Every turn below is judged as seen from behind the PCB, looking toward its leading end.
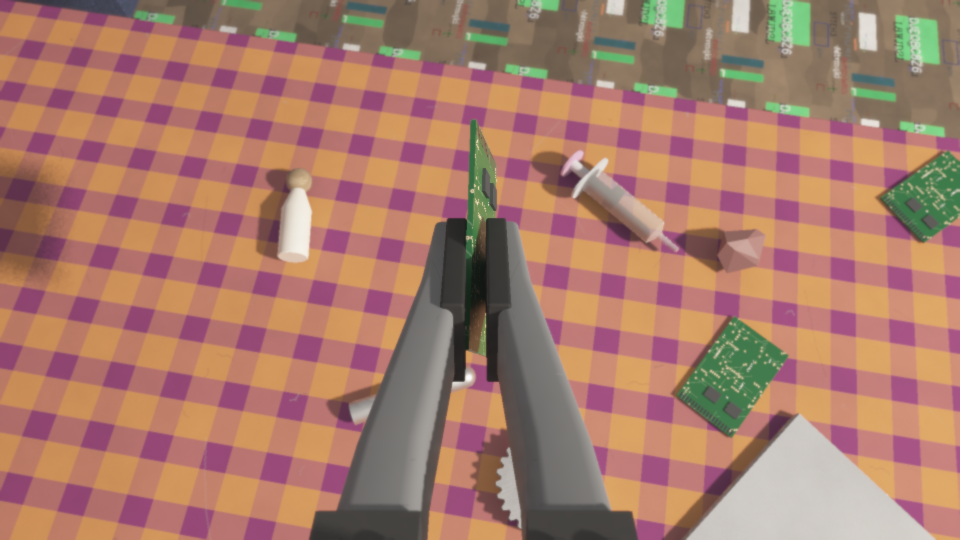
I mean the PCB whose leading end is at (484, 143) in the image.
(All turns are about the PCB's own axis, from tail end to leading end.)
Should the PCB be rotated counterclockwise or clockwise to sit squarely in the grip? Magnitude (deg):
clockwise, 9.8°
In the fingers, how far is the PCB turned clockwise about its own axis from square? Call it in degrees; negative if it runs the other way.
-9.8
